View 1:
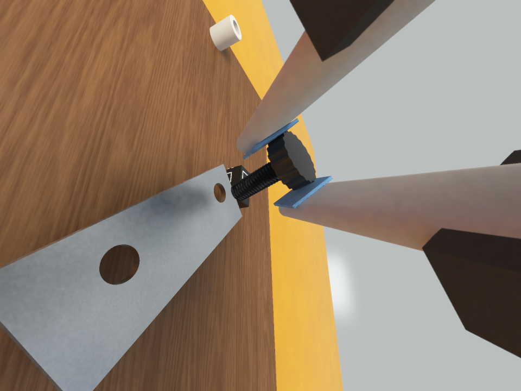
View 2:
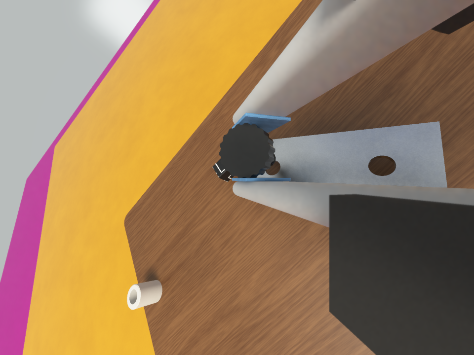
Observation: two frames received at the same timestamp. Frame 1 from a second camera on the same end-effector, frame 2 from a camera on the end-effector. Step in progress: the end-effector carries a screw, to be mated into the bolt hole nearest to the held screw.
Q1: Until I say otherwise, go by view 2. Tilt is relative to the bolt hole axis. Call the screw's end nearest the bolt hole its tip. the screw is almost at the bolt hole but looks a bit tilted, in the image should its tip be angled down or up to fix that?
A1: its tip should be angled down.

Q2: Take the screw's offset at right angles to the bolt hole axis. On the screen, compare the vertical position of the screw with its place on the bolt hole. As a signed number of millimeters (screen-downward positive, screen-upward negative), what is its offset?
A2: -1.8 mm

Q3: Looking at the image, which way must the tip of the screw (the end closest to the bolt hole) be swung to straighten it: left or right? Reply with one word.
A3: right

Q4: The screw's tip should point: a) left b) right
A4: b

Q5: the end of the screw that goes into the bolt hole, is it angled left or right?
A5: left

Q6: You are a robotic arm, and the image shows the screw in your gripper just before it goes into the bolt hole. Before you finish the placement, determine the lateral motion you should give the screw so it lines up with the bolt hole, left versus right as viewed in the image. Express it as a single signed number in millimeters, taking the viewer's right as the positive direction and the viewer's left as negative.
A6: -1.6 mm

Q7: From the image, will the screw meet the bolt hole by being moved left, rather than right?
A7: Yes
